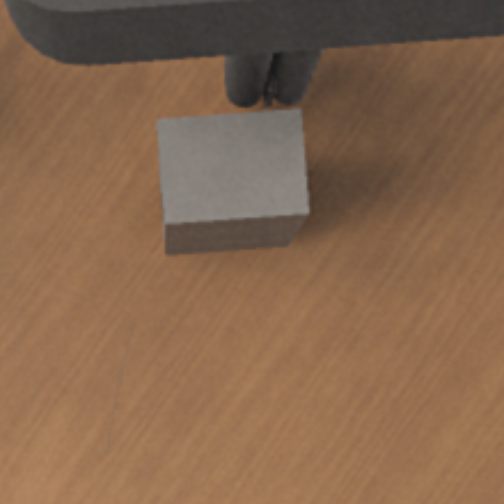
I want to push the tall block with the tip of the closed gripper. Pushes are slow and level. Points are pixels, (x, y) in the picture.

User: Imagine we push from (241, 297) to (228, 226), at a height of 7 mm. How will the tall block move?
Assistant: It slides along with almost no turn.
